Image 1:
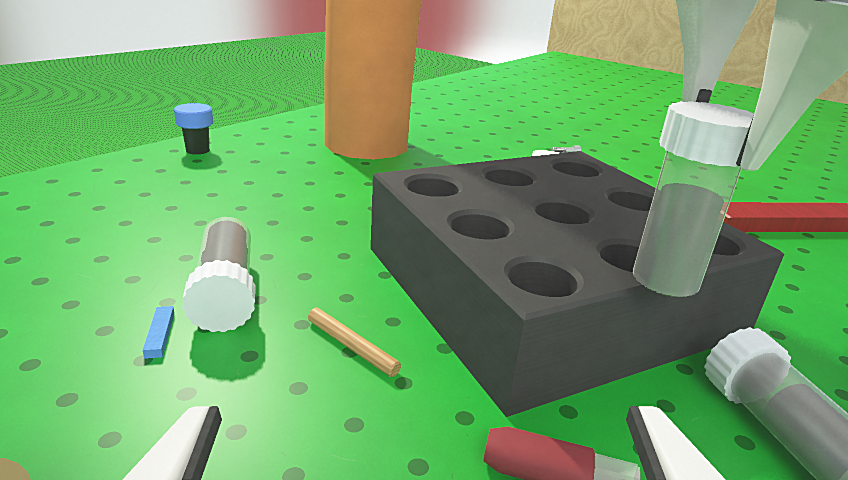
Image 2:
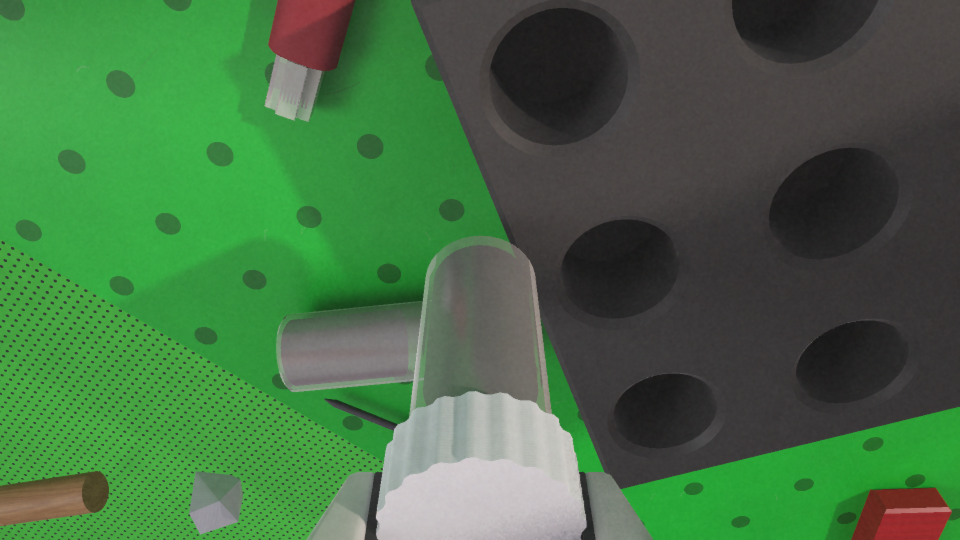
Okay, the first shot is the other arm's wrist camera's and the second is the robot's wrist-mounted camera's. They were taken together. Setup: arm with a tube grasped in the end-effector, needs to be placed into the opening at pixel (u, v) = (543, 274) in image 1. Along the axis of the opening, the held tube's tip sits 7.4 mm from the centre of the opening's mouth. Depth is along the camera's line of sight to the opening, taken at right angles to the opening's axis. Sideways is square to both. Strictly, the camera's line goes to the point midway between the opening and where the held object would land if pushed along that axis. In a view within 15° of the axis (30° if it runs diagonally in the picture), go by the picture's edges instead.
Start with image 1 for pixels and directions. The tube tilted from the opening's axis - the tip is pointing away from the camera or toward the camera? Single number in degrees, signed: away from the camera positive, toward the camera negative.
0
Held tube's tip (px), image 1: (665, 280)
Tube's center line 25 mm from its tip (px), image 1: (683, 221)
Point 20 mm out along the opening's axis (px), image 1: (552, 230)
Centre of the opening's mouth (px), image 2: (559, 83)
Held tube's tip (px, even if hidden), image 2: (480, 280)
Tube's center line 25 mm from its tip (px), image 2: (480, 353)
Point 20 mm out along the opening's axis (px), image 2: (570, 120)
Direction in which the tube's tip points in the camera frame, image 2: [0.00, -0.54, 0.84]
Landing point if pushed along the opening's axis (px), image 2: (480, 262)
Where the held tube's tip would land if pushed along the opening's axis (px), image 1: (659, 297)
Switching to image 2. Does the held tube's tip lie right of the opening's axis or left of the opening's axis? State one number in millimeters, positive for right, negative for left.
-20.5
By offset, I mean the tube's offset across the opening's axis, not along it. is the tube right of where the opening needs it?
no
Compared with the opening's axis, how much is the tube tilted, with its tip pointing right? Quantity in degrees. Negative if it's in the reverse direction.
0
